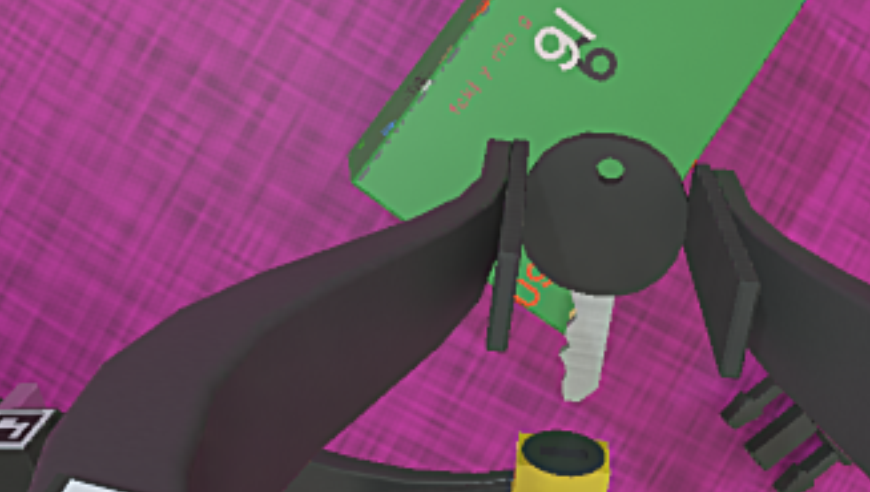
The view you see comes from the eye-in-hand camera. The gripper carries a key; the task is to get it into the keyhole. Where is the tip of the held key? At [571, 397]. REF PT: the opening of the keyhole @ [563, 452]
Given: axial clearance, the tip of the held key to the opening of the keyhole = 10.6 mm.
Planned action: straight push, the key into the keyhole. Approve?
No. Twist the key 5.7 degrees anticlockwise, as seen from its tail end. Then slide it straight in.
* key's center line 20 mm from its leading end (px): [591, 281]
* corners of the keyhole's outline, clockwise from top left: [539, 446], [587, 450], [588, 459], [539, 454]
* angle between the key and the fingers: 90.0 degrees
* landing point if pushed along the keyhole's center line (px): [563, 452]
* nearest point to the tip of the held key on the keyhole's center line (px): [572, 397]
